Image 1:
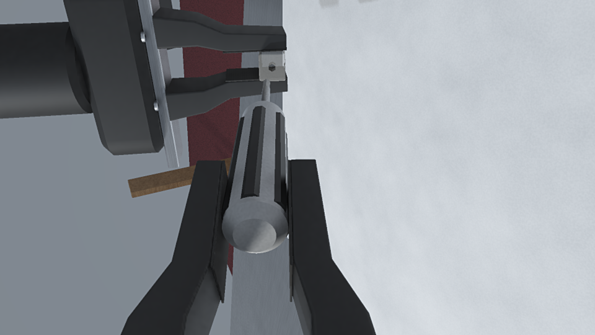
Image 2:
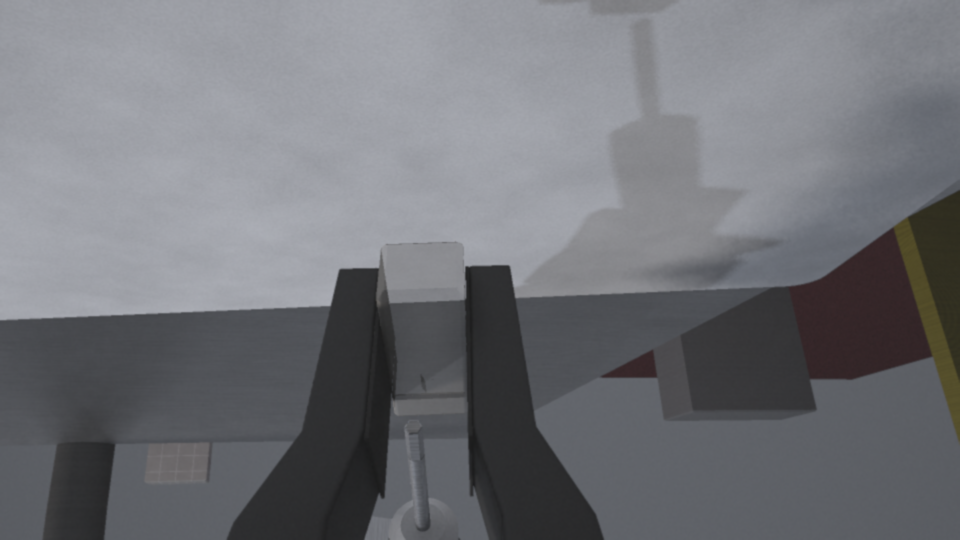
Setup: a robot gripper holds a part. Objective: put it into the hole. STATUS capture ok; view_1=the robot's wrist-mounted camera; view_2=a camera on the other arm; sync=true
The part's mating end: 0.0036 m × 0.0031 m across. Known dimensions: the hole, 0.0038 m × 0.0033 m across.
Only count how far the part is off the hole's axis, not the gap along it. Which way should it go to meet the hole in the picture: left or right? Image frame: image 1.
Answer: Right
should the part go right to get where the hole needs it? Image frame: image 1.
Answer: yes
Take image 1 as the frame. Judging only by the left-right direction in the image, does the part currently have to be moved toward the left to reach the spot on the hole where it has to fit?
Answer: No
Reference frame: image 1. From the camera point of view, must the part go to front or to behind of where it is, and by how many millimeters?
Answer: To front, 4 mm
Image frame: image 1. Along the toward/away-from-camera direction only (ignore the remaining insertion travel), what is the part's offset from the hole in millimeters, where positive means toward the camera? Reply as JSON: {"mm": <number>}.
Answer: {"mm": -4}
